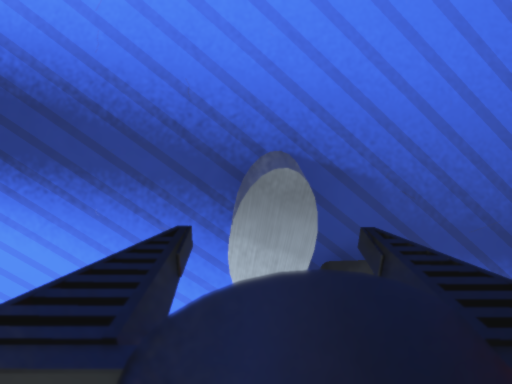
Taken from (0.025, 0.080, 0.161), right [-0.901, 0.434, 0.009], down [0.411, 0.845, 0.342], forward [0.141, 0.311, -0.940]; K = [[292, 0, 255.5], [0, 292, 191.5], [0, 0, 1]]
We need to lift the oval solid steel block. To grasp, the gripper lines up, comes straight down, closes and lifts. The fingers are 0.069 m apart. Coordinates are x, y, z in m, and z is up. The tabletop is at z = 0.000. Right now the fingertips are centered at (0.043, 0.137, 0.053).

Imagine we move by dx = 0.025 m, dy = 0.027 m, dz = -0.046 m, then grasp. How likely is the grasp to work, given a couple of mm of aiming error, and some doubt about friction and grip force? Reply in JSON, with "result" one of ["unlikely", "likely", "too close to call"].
{"result": "too close to call"}

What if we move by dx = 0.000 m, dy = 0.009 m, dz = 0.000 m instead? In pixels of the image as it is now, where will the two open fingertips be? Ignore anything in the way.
(202, 252) and (365, 253)

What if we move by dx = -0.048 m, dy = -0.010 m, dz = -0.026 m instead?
(282, 152) and (430, 153)

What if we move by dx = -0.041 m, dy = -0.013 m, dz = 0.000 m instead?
(268, 167) and (448, 169)

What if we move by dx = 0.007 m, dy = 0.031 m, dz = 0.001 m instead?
(213, 298) and (367, 299)

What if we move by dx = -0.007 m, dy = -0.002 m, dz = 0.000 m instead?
(205, 226) and (373, 227)

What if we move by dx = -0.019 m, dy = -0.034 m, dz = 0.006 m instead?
(186, 145) and (383, 148)
